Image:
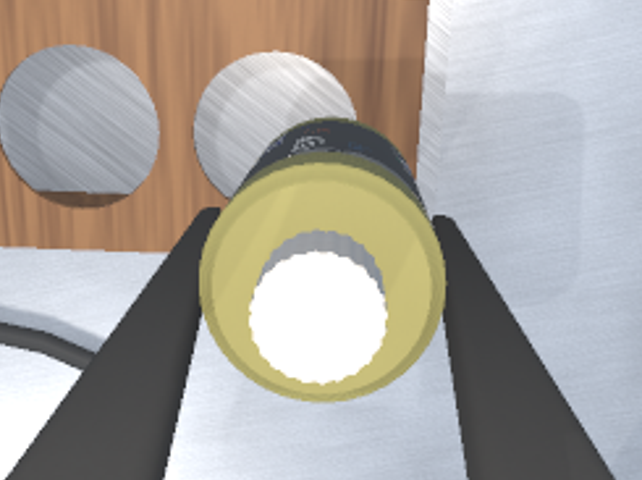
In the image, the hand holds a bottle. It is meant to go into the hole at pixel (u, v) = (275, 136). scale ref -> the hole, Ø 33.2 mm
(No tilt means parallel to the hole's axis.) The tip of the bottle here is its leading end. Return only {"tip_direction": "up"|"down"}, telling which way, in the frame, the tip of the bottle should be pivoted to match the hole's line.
{"tip_direction": "up"}
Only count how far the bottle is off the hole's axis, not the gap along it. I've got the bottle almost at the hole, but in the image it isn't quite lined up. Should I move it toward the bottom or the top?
top
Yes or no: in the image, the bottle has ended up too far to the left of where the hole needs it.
No
